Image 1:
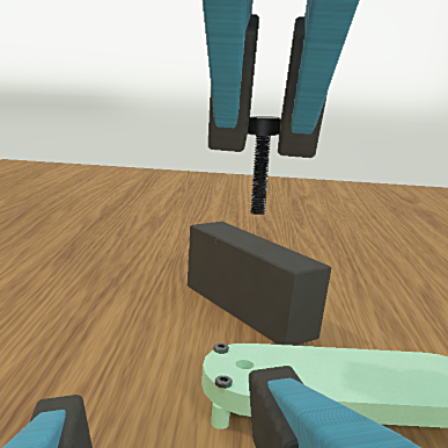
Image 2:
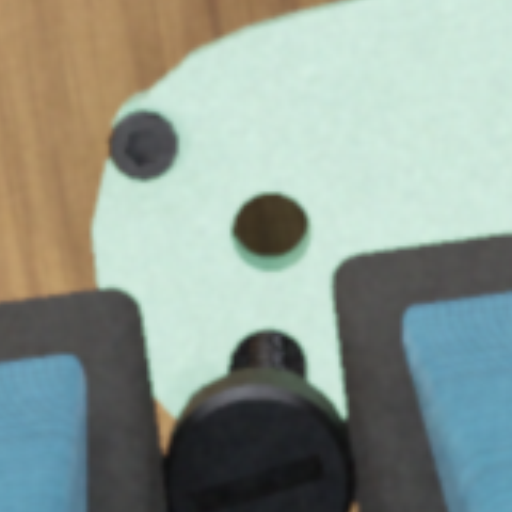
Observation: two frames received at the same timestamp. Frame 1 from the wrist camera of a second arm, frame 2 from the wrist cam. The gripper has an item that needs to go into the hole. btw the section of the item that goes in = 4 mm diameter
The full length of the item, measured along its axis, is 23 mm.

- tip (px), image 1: [257, 213]
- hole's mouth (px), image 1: [244, 364]
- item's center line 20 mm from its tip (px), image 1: [263, 129]
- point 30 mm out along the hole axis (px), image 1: [255, 266]
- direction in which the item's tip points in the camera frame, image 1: [-0.01, 0.91, 0.42]
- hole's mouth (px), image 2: [271, 232]
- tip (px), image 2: [268, 367]
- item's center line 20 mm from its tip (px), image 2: [259, 467]
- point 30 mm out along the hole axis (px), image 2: [280, 309]
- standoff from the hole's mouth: 44 mm
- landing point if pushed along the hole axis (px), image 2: [258, 237]
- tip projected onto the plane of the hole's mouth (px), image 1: [241, 364]
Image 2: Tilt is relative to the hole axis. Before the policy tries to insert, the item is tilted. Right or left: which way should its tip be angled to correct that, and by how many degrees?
Left, 2 degrees
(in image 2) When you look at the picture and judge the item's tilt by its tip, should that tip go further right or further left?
The tip should go further left.
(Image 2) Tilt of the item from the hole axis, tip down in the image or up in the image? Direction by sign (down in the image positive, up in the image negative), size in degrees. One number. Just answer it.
0
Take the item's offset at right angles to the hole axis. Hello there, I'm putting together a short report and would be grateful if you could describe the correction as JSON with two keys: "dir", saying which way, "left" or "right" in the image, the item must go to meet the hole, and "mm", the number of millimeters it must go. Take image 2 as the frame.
{"dir": "right", "mm": 1}
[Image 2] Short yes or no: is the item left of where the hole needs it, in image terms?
Yes
